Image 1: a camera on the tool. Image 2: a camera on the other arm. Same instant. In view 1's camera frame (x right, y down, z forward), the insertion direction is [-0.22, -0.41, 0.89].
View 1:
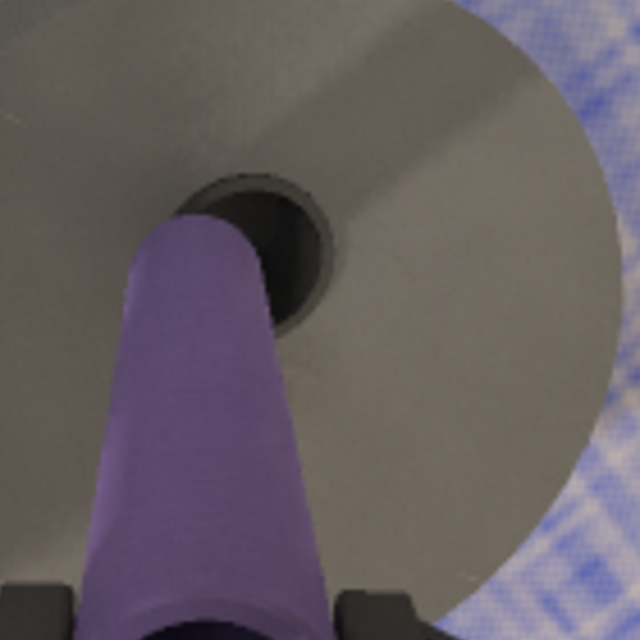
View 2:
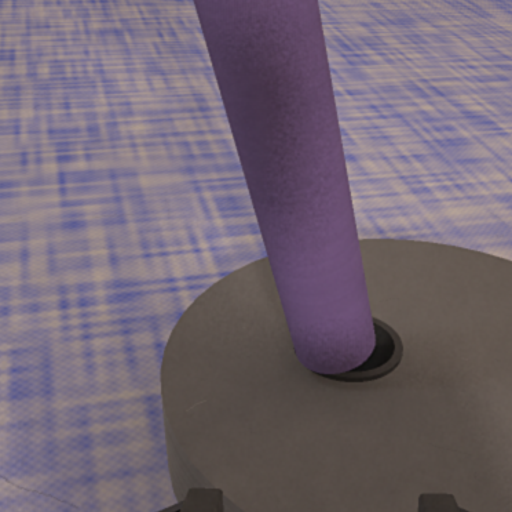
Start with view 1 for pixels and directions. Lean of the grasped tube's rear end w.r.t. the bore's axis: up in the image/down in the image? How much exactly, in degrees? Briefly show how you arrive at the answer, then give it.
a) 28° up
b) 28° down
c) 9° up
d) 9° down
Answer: Leading end at [195, 280]
50 mm back along its center line: [198, 389]
If it were straight, that would be at [308, 455]
The difference has a component of 68.2 px up in the image
At about 8.48 px/mm, that's 68.2 / 8.48 = 8.0 mm
Its rear end leans asin(8.0 / 50) = 9° that way, so its leading end points down in the image
Final answer: c
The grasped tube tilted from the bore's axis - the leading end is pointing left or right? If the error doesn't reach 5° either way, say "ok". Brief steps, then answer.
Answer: Leading end at [195, 280]
50 mm back along its center line: [198, 389]
If it were straight, that would be at [308, 455]
The difference has a component of 107.6 px left
At about 9.25 px/mm, that's 107.6 / 9.25 = 11.6 mm
Its rear end leans asin(11.6 / 50) = 13° that way, so its leading end points right
Final answer: right
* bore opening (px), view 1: [247, 264]
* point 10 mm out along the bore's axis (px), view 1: [267, 291]
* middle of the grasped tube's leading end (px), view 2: [335, 343]
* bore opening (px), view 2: [348, 342]
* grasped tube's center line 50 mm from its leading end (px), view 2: [288, 141]
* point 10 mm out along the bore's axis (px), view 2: [352, 306]
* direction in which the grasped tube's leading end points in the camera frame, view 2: [0.19, 0.65, 0.74]
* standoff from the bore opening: 5.7 mm
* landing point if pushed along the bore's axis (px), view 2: [333, 363]
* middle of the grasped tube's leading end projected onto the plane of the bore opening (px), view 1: [185, 264]
